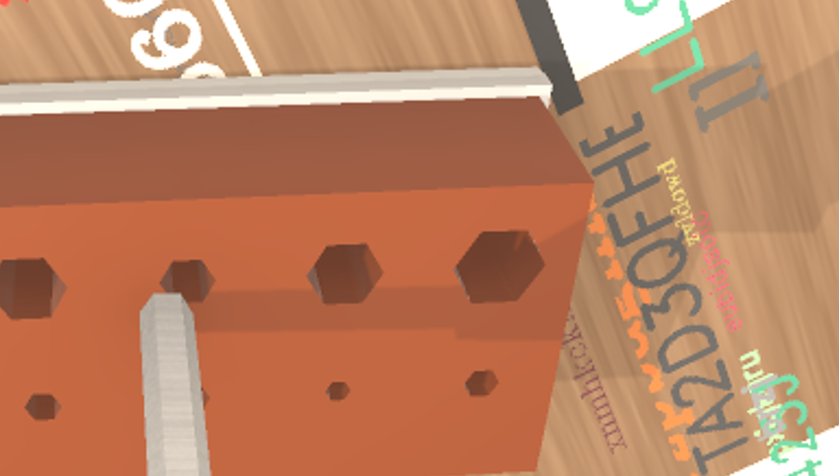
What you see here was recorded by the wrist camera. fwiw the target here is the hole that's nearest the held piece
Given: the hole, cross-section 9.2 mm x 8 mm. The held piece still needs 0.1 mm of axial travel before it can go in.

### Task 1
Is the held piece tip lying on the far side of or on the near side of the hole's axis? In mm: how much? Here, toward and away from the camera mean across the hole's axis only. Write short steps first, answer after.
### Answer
Tip at [166, 313], hole at [187, 281]
Gap along the axis ≈ 0.1 mm
Pushed straight in, it lands at [166, 313]
Its miss has a component of 29.2 px to the far side
Scale that way ≈ 5.24 px/mm
Offset = 29.2 / 5.24 = 5.6 mm
Final answer: Far side, 5.6 mm
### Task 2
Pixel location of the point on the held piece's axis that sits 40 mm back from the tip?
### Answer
[178, 469]
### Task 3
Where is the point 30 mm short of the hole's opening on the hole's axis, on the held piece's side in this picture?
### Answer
[199, 392]
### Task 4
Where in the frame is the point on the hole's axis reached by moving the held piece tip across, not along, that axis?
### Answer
[187, 282]
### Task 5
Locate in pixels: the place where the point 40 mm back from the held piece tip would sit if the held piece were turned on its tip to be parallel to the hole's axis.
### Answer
[178, 469]
